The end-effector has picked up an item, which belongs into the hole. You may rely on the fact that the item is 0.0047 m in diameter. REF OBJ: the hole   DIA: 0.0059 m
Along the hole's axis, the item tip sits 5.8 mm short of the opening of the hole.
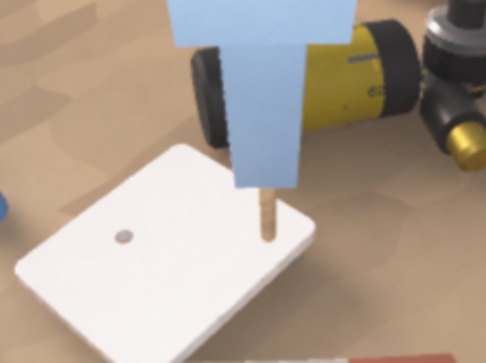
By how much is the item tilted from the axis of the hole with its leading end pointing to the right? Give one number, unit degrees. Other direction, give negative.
3
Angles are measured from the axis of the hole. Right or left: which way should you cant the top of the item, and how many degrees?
Right, 3 degrees
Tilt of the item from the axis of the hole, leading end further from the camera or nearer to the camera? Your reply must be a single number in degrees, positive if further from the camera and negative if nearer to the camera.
20
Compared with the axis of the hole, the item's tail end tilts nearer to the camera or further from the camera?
Nearer
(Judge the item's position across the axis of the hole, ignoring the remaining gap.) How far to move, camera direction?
13 mm away from the camera.
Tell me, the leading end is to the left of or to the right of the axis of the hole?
Right
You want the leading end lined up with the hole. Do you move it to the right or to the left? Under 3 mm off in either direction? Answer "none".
Left
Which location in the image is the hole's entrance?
x=123, y=236
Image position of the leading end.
x=268, y=234
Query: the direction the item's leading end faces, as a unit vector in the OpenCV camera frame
[0.02, 0.38, 0.93]
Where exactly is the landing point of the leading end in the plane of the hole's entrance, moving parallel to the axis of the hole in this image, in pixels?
x=268, y=248
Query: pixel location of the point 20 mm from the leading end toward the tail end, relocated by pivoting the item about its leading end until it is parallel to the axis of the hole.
x=266, y=184
